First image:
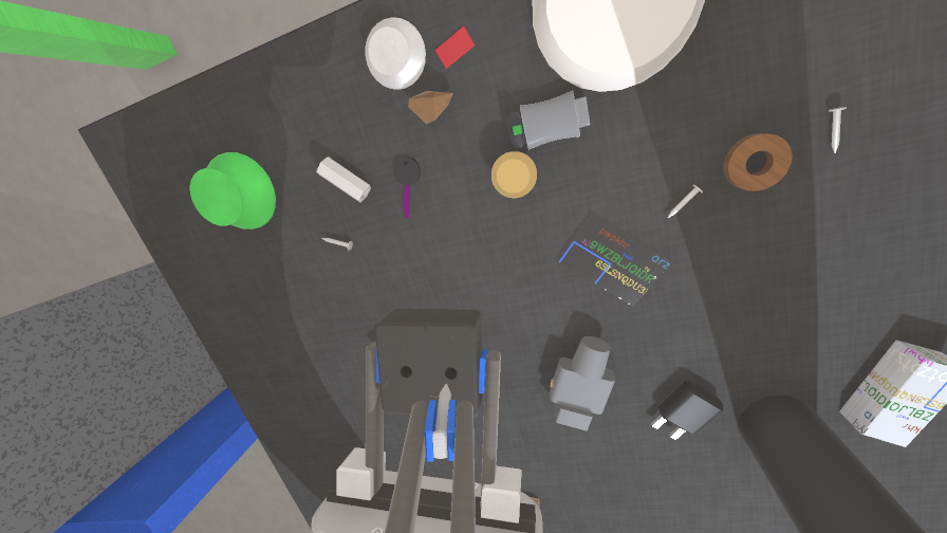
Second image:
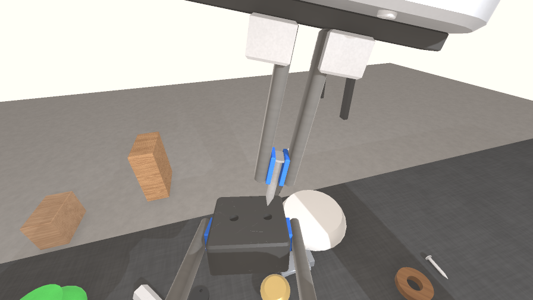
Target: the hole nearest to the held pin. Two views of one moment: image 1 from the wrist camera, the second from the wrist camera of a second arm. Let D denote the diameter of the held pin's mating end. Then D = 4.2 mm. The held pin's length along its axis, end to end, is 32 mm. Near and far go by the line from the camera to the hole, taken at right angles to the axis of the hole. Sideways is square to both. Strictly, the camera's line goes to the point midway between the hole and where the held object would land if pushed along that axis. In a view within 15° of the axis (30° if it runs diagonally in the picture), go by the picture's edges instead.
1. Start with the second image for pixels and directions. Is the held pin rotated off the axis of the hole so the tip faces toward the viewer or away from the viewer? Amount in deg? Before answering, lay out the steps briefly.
If it were straight, the held pin would be seen about 52° from end-on
It's seen about 48° from end-on
Its tail end leans 52 - 48 = 4° toward the viewer, so its tip points away from the viewer
So: 4° away
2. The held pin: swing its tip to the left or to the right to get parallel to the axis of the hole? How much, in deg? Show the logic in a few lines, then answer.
Tip at (267, 205)
30 mm back along its center line: (278, 158)
If it were straight, that would be at (268, 155)
The difference has a component of 10.6 px to the right
At about 2.08 px/mm, that's 10.6 / 2.08 = 5.1 mm
Its tail end leans asin(5.1 / 30) = 10° that way, so its tip points to the left
So: 10° right
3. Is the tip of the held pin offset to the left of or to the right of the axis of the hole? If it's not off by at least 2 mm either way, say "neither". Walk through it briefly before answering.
Tip at (267, 205), hole at (267, 216)
Gap along the axis ≈ 8.0 mm
Pushed straight in, it lands at (267, 217)
Its miss has a component of 0.0 px to the left
Scale that way ≈ 1.8 px/mm
Offset = 0.0 / 1.8 = 0.0 mm
So: neither
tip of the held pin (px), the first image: (446, 384)
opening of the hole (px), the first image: (450, 373)
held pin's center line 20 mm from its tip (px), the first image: (442, 419)
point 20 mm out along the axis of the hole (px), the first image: (438, 400)
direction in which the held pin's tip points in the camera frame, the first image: [-0.01, -0.28, 0.96]
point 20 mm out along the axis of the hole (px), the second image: (267, 186)
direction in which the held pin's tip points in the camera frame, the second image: [-0.17, 0.86, 0.47]
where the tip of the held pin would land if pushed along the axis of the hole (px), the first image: (450, 374)
